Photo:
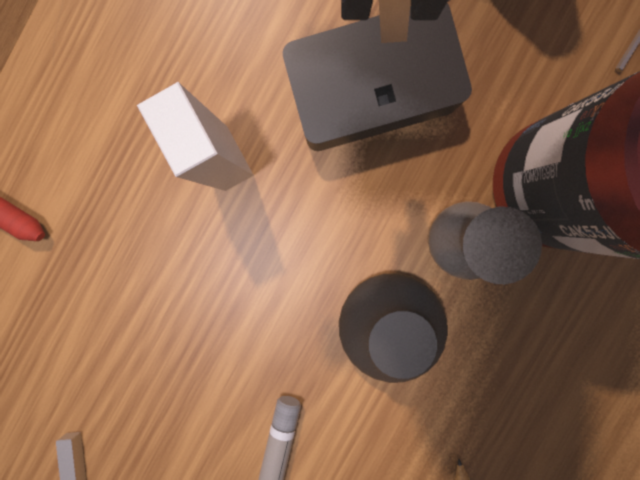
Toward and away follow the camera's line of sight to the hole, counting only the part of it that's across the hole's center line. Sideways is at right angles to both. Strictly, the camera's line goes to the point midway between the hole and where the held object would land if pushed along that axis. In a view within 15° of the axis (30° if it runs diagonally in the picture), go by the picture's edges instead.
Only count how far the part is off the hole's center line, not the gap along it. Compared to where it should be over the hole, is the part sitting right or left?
left
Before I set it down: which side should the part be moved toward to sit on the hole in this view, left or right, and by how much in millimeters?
Right, 5.4 millimeters
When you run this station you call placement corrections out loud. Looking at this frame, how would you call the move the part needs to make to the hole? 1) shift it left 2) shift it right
2
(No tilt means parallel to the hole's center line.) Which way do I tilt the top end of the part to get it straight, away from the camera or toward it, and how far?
Away from the camera, 4.4 degrees
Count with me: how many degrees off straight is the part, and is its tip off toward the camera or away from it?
4.4 degrees, away from the camera.
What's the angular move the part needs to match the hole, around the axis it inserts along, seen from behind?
15.5 degrees counterclockwise
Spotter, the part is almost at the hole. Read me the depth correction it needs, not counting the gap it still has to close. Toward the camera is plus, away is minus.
+2.1 mm
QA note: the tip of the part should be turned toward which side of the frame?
Left
